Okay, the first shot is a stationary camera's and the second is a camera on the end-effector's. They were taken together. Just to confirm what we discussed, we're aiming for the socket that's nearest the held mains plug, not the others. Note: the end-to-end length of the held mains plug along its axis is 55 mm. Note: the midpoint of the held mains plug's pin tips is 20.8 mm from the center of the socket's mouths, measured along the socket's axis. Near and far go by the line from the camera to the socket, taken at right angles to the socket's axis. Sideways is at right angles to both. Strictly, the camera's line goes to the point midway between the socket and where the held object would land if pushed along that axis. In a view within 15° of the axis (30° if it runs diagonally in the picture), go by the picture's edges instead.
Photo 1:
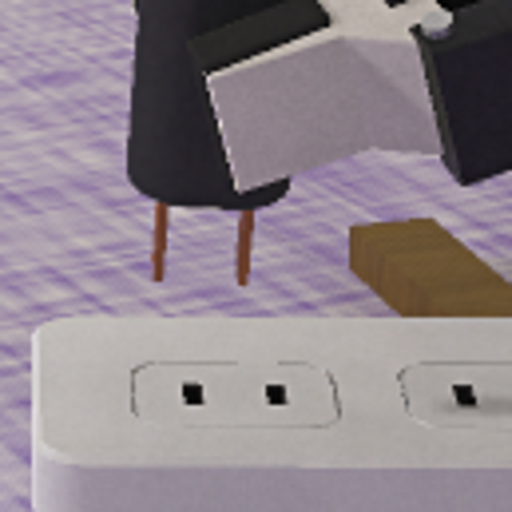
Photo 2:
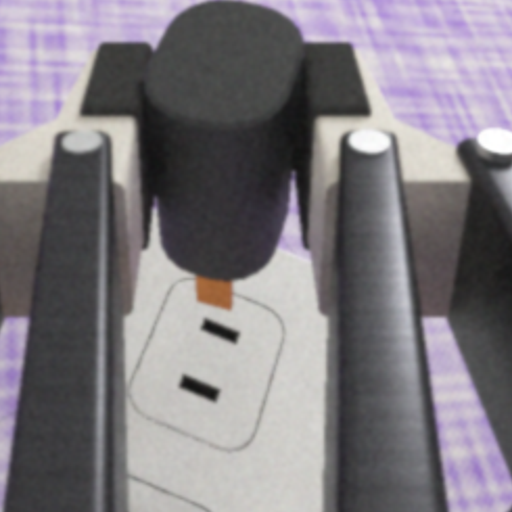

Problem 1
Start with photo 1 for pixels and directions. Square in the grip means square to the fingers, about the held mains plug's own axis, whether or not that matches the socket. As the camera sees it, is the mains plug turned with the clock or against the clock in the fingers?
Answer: with

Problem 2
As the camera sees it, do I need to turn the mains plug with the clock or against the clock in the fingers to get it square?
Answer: against

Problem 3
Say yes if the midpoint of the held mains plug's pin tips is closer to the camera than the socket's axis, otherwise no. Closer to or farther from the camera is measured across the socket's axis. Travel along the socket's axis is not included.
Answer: Yes

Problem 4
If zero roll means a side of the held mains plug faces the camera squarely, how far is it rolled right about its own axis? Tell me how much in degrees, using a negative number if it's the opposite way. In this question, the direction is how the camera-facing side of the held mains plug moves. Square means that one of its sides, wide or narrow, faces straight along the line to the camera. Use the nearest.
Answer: +6

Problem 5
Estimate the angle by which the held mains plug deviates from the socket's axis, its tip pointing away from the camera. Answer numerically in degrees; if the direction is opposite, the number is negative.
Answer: +12

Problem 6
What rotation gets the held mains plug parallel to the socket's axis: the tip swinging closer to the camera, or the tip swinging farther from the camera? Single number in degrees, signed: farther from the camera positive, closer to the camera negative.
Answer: -12

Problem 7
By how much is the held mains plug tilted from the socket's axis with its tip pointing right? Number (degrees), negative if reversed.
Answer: -4

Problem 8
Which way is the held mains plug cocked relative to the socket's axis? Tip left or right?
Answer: Left

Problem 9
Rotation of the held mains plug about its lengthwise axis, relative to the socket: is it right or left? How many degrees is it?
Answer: Right, 1°
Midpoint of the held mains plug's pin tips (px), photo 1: (199, 274)
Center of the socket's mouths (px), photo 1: (234, 394)
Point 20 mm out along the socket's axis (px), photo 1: (235, 270)
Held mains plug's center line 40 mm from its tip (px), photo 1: (219, 43)
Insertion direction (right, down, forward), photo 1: [0.01, 0.98, 0.18]
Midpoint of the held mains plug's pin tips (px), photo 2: (225, 273)
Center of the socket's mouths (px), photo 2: (210, 358)
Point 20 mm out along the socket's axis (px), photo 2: (234, 309)
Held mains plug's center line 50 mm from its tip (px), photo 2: (225, 81)
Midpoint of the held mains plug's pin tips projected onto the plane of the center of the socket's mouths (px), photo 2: (202, 326)
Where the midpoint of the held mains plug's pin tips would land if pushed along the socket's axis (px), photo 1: (198, 403)

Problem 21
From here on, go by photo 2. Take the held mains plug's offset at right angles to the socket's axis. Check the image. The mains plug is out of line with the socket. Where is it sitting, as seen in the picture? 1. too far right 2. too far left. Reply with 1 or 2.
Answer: 2

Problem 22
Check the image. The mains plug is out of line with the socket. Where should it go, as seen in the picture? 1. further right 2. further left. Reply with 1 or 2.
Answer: 1
